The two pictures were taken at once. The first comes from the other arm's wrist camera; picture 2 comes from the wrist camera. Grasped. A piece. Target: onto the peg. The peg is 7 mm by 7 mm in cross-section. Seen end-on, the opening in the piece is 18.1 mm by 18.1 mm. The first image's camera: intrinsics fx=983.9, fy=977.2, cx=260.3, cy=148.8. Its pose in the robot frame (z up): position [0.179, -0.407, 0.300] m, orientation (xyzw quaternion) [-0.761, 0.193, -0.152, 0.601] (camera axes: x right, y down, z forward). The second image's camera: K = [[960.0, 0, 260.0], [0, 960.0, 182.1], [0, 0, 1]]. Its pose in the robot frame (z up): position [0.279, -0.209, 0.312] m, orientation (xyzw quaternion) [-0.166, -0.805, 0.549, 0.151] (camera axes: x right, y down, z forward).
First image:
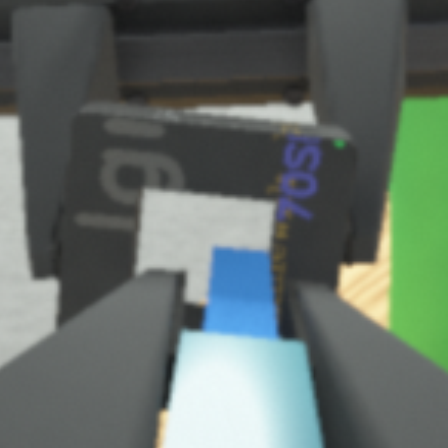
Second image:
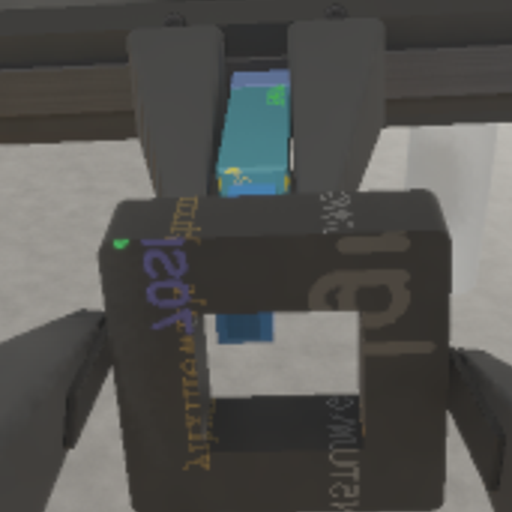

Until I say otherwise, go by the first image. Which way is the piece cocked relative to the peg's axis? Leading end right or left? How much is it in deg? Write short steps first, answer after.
Leading end at (201, 263)
10 mm back along its center line: (204, 242)
If it were straight, that would be at (204, 242)
The difference has a component of 0.1 px right
At about 7.2 px/mm, that's 0.1 / 7.2 = 0.0 mm
Its back end leans asin(0.0 / 10) = 0° that way
Answer: 0 degrees

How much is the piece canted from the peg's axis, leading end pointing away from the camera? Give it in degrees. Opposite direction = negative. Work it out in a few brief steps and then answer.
Leading end at (201, 263)
10 mm back along its center line: (204, 242)
If it were straight, that would be at (204, 242)
The difference has a component of 0.1 px farther from the camera
At about 6.9 px/mm, that's 0.1 / 6.9 = 0.0 mm
Its back end leans asin(0.0 / 10) = 0° that way
Answer: 0

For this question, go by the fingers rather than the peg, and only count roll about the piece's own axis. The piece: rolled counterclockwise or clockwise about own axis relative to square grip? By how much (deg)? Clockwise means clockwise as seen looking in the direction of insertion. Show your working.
Across its leading end, its midline runs from (60, 249) to (341, 277)
Square in the fingers, that would run from (60, 270) to (342, 257)
So it's rolled about 9° counterclockwise
Answer: 9 degrees counterclockwise

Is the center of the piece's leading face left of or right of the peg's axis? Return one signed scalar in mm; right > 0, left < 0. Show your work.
Leading end at (201, 263), peg at (237, 271)
Gap along the axis ≈ 1.8 mm
Pushed straight on, it lands at (201, 267)
Its miss has a component of 36.5 px left
Scale that way ≈ 7.85 px/mm
Offset = 36.5 / 7.85 = 4.6 mm
Answer: -4.6

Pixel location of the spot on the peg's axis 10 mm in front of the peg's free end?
(237, 249)

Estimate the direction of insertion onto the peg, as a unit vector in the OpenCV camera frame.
[0.02, 0.18, -0.98]

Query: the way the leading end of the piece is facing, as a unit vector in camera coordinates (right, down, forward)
[0.02, 0.18, -0.98]

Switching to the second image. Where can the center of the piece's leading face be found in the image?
(281, 332)

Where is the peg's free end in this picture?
(243, 325)

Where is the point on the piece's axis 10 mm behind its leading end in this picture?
(280, 381)

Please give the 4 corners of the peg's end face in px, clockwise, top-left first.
(225, 311), (259, 310), (260, 339), (227, 340)

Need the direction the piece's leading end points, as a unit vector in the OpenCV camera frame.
[0.03, -0.40, 0.92]

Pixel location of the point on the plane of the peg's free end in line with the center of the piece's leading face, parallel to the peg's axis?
(281, 324)
